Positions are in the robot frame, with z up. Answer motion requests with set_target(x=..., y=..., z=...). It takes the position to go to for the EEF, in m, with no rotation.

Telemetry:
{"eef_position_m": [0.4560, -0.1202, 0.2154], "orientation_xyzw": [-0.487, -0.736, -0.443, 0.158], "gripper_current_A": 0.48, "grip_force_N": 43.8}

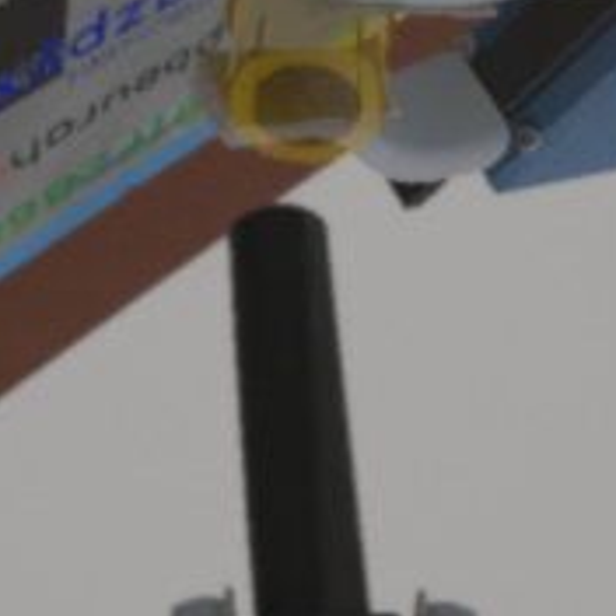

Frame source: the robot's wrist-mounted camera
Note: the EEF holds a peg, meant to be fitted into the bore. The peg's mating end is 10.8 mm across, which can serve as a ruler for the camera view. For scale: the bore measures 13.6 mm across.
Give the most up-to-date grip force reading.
43.8 N
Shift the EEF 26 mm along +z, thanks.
set_target(x=0.4560, y=-0.1202, z=0.2414)
